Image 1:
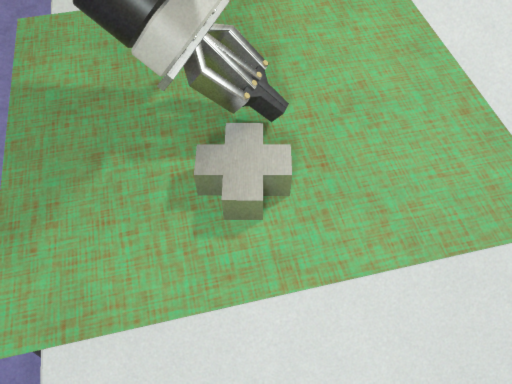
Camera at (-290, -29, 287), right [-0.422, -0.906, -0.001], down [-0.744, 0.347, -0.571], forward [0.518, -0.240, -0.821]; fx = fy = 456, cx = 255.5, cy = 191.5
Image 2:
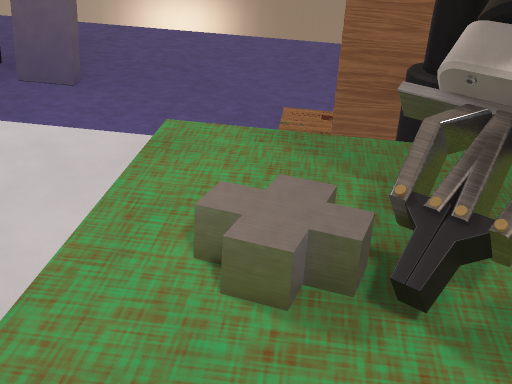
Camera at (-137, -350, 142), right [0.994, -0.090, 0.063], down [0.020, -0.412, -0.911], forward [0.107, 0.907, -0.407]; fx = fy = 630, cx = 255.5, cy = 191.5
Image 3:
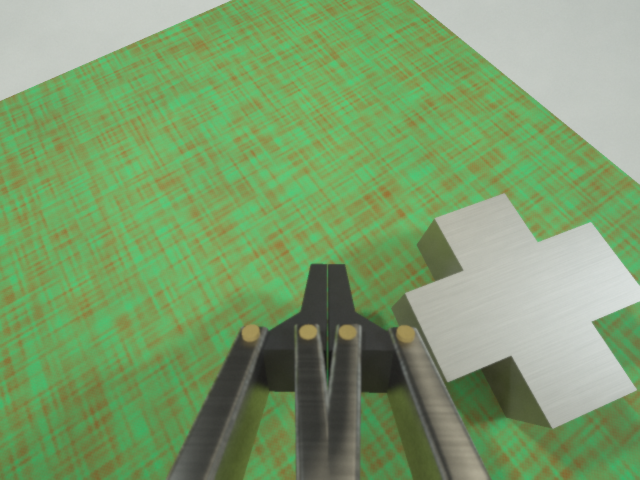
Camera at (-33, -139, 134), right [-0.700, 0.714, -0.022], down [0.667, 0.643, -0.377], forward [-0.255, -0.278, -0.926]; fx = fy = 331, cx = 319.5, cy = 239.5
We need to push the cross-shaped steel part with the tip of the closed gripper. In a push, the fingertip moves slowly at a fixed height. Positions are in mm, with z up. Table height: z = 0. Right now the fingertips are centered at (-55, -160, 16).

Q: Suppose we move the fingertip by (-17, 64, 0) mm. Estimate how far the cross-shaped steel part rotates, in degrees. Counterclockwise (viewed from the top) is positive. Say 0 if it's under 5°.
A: 37
